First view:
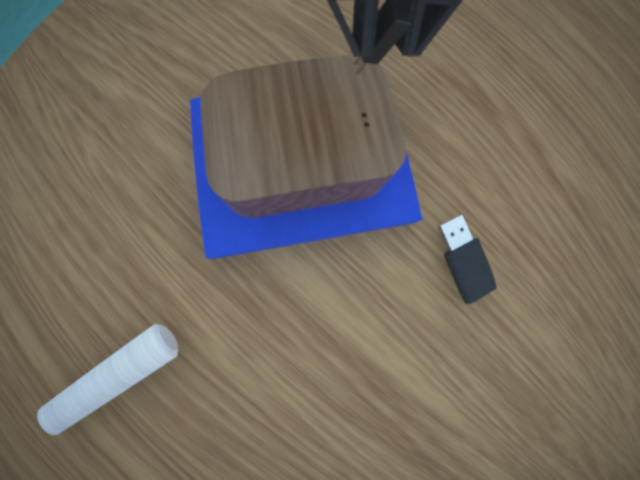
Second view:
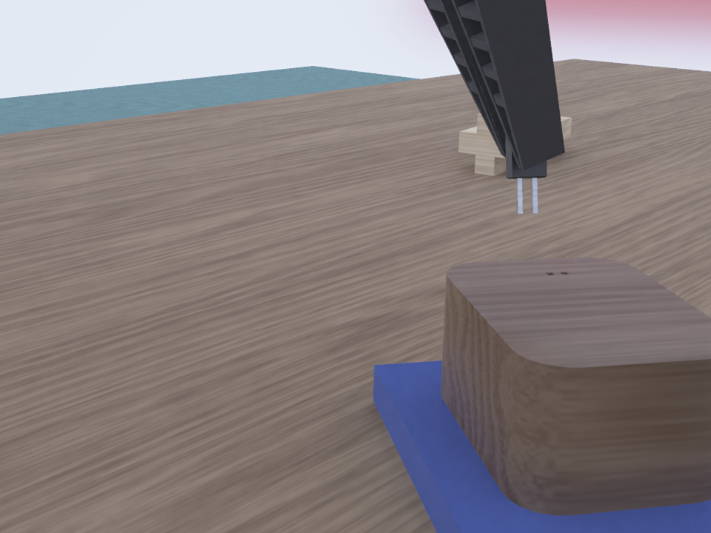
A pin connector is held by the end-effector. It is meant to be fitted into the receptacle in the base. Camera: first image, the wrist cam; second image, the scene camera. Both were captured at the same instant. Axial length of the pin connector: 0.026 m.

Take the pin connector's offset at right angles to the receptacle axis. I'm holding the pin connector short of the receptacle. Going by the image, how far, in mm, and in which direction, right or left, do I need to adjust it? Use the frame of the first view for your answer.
8 mm, right
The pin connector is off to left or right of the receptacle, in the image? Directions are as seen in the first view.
Left
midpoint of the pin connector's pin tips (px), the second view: [527, 213]
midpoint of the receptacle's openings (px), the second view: [557, 273]
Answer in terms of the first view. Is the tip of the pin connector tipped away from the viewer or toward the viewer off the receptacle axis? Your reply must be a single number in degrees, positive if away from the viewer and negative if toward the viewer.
-7
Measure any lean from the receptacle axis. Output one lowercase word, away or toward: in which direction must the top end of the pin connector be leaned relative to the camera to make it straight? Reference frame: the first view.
toward
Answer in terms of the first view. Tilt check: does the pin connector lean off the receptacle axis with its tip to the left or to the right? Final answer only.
left
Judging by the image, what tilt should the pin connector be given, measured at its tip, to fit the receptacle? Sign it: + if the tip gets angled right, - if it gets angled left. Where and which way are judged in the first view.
14°
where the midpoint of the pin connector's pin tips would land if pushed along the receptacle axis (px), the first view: [348, 94]
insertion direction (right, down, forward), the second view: [-0.01, 0.95, 0.31]
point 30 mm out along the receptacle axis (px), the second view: [568, 147]
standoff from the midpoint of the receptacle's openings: 16 mm
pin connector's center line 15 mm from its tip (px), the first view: [378, 37]
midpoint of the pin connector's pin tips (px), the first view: [355, 68]
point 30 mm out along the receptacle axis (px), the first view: [387, 68]
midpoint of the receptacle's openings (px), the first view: [365, 119]
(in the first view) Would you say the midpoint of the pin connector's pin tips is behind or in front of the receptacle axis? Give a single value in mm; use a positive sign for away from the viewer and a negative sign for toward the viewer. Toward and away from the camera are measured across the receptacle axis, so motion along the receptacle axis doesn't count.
7
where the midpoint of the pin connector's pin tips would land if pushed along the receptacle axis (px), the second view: [522, 280]
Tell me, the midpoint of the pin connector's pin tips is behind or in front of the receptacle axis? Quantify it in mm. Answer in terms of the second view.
7 mm in front
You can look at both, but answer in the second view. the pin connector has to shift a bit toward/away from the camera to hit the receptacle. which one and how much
away, 7 mm
